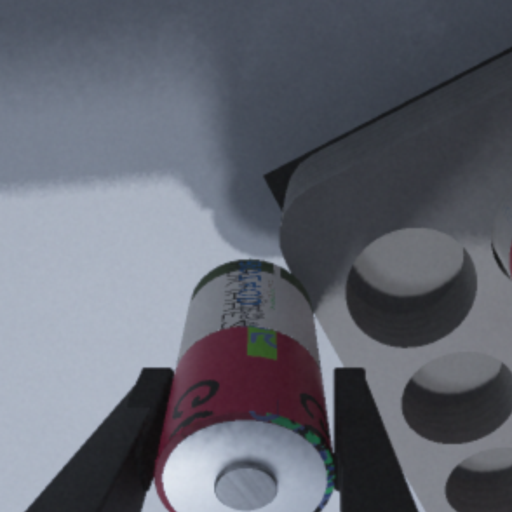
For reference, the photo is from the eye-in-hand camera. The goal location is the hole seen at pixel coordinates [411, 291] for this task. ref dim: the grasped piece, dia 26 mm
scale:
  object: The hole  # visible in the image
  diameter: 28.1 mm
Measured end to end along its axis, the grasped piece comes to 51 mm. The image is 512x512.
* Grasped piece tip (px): (251, 316)
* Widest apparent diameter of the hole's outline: 133 px
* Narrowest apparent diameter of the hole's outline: 118 px
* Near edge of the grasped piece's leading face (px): (245, 258)
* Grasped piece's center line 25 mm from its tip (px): (249, 384)
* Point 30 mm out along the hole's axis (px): (429, 369)
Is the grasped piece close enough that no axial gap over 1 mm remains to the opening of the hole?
No
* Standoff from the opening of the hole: 5 mm
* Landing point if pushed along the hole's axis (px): (253, 306)
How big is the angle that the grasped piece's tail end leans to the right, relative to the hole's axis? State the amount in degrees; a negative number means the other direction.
+5
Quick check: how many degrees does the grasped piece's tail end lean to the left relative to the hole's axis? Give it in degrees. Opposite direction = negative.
-5
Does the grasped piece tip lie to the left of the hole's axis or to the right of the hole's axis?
Left
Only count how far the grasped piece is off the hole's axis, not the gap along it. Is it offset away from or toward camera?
Away
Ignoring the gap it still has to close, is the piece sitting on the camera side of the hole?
No
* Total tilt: 5 degrees
